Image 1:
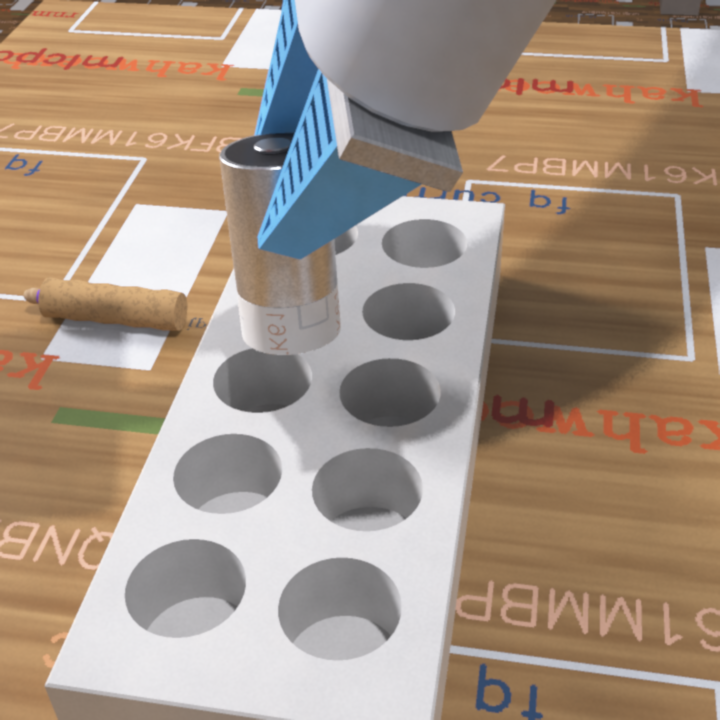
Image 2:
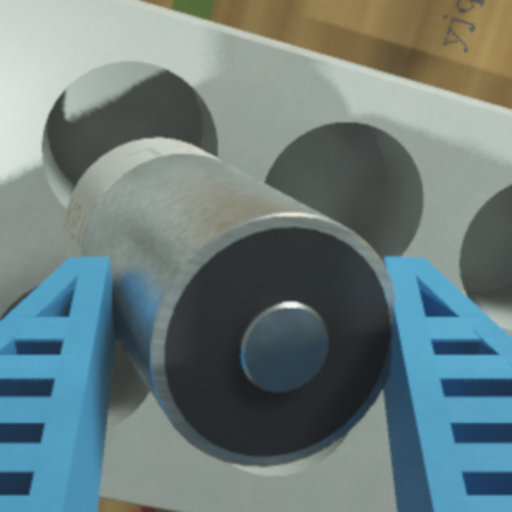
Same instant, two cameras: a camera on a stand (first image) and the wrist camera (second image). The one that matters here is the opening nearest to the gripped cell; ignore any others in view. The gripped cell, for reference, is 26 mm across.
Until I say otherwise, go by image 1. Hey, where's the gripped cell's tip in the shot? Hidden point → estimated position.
[291, 331]

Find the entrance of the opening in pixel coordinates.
[262, 378]

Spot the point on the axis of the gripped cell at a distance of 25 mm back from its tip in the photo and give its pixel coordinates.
[283, 244]

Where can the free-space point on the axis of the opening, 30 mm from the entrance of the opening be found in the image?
[251, 289]

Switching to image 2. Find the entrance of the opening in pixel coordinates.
[131, 150]

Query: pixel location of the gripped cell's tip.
[154, 228]

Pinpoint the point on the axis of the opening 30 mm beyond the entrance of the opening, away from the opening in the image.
[141, 191]

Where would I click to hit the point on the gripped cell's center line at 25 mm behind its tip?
[205, 275]

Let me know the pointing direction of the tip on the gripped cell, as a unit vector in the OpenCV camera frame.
[-0.33, -0.23, 0.92]

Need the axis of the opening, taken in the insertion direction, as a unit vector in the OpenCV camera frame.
[-0.15, -0.25, 0.96]

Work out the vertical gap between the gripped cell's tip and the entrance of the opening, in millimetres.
13.5

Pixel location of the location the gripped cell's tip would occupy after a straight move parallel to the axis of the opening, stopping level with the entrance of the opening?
[148, 207]

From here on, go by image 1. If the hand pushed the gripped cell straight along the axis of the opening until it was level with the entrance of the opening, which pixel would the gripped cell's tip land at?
[295, 369]

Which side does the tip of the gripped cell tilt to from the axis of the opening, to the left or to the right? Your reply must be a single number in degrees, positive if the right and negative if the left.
0

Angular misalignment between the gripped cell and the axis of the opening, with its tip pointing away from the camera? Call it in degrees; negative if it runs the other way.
-11

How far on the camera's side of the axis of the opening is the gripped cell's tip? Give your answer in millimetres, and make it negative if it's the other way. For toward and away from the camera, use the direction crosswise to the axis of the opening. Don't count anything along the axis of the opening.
-2.3

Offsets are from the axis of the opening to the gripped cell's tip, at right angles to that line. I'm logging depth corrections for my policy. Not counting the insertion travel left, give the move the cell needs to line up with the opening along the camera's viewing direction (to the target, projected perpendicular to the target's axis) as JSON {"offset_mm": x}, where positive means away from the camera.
{"offset_mm": -2.3}
